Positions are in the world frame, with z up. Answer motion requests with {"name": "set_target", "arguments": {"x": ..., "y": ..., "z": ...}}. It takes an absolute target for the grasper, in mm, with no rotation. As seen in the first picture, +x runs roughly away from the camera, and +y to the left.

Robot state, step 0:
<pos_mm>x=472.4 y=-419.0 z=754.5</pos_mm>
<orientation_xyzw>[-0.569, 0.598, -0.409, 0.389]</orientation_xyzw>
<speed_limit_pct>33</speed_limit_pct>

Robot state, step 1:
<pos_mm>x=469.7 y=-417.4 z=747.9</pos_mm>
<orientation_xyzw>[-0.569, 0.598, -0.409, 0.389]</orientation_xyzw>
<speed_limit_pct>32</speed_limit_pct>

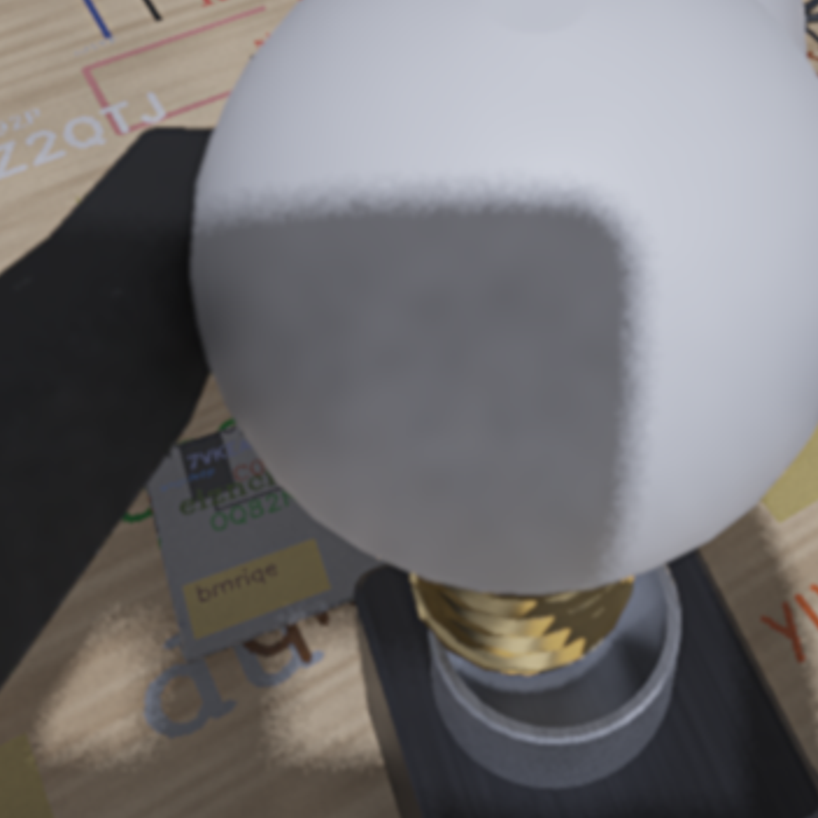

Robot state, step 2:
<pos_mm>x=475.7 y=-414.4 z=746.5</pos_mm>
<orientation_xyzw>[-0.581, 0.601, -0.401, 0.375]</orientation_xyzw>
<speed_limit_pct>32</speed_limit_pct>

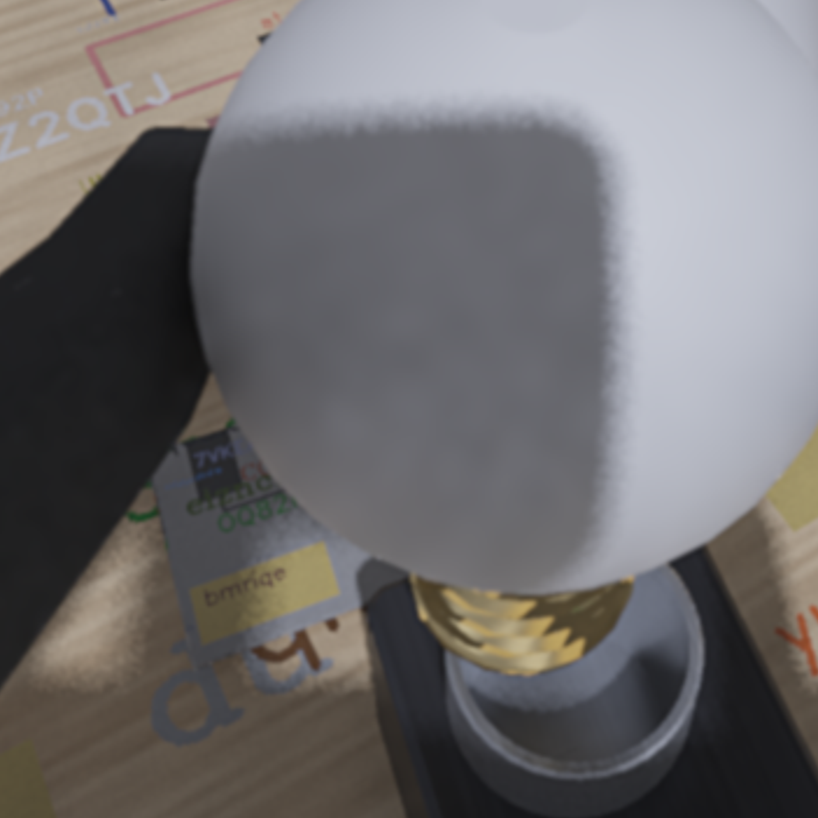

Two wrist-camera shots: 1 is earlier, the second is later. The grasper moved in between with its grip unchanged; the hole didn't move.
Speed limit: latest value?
32%
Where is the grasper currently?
x=475.7 y=-414.4 z=746.5
